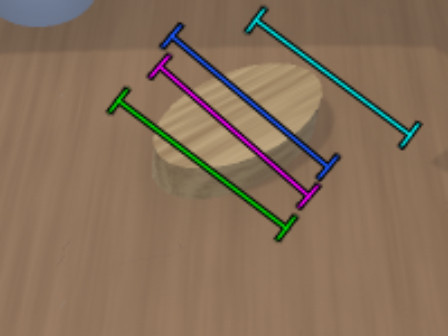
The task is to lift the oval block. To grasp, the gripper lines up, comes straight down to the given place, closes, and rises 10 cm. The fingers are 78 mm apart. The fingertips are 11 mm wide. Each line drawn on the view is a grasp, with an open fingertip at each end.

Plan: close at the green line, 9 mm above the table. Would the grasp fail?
No
